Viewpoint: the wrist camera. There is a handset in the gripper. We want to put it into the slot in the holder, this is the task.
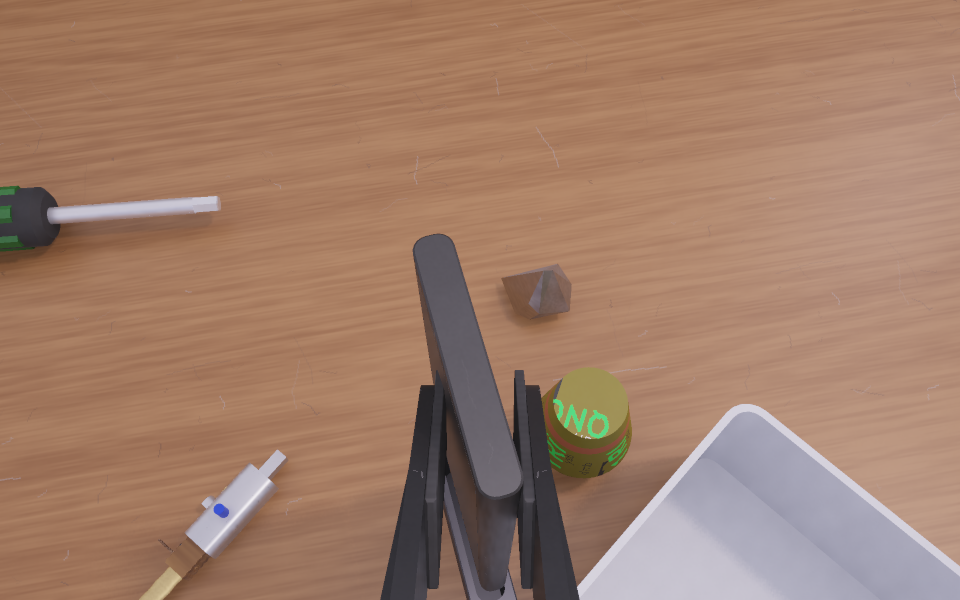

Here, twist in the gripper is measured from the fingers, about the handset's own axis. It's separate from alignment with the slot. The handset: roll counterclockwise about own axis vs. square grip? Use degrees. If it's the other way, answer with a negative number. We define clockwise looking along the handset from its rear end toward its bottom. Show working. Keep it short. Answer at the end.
Across its bottom, its midline runs from (460, 510) to (485, 503)
Square in the fingers, that would run from (460, 506) to (486, 506)
So it's rolled about 15° counterclockwise
Answer: 15
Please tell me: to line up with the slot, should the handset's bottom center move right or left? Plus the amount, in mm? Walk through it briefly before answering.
Bottom at (473, 506), slot at (471, 520)
Gap along the axis ≈ 18.1 mm
Pushed straight in, it lands at (473, 518)
Its miss has a component of 1.6 px right
Scale that way ≈ 3.31 px/mm
Offset = 1.6 / 3.31 = 0.5 mm
Answer: 0.5 mm left
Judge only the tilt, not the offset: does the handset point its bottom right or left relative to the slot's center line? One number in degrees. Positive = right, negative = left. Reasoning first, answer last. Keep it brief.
Bottom at (473, 506)
50 mm back along its center line: (470, 462)
If it were straight, that would be at (471, 462)
The difference has a component of 0.6 px left
At about 4.31 px/mm, that's 0.6 / 4.31 = 0.1 mm
Its rear end leans asin(0.1 / 50) = 0° that way
Answer: 0
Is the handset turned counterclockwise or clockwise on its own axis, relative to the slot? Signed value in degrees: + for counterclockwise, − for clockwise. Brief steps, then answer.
Across its bottom, its midline runs from (460, 510) to (485, 503)
Matched to the slot, that would run from (460, 510) to (485, 503)
So it's rolled about 0°
Answer: 0
